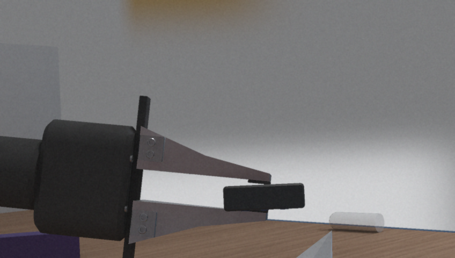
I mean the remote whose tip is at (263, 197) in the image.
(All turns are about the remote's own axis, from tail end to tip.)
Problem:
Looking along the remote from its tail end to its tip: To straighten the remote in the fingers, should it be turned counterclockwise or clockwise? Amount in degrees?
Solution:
Counterclockwise, 8°

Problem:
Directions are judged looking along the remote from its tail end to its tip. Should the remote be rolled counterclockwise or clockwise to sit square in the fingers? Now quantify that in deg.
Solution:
Counterclockwise, 8°
